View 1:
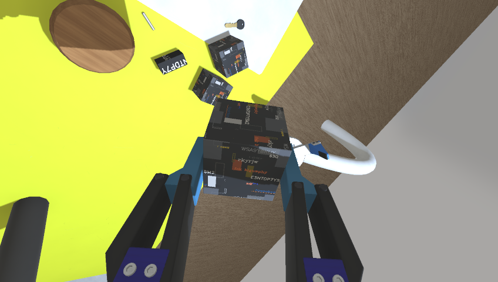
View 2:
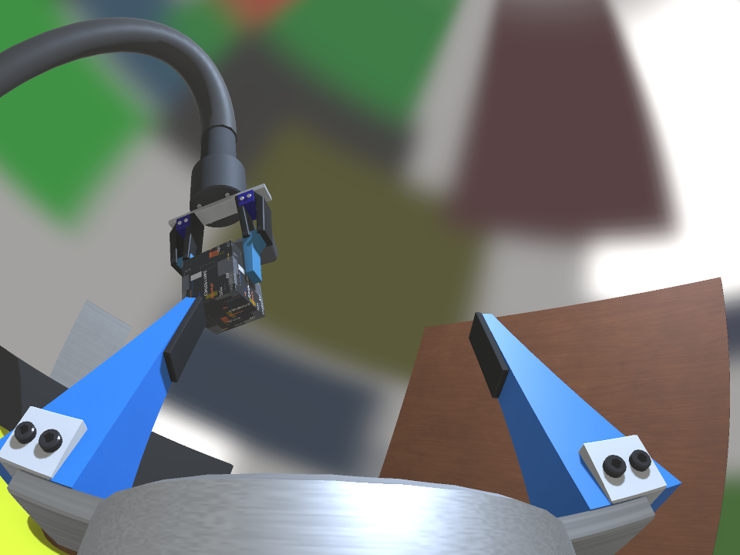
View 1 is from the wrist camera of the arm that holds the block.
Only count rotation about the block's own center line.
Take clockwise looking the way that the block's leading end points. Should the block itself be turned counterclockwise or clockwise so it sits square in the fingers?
counterclockwise
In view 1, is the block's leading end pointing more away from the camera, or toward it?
away
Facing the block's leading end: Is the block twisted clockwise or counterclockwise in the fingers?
counterclockwise
